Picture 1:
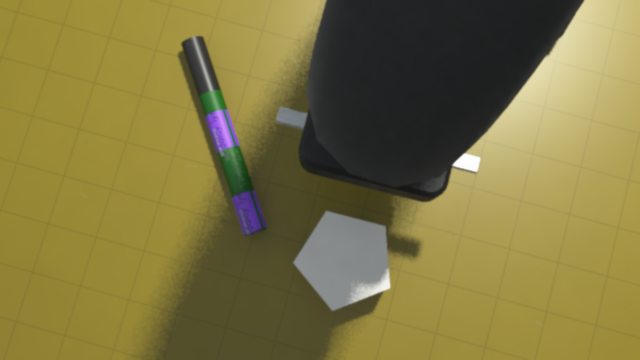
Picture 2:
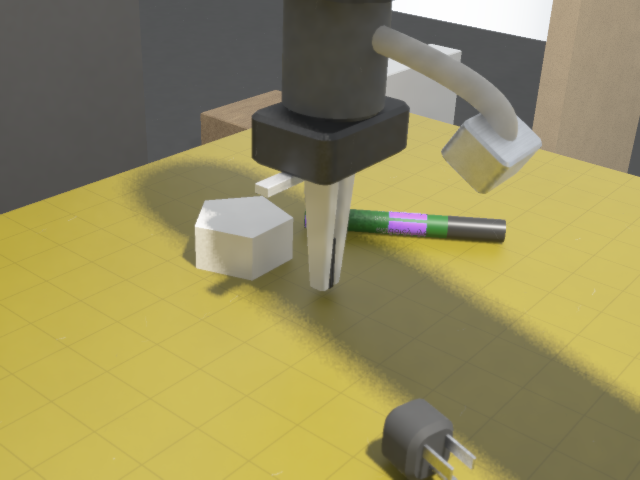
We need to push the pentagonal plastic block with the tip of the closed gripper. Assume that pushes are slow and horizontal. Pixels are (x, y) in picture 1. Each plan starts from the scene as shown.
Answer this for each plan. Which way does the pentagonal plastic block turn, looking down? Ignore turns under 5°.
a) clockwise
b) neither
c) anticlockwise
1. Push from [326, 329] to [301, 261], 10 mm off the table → a
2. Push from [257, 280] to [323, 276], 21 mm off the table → c
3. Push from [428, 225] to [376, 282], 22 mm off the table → a
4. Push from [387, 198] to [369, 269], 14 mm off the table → a
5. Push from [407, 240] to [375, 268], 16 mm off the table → a
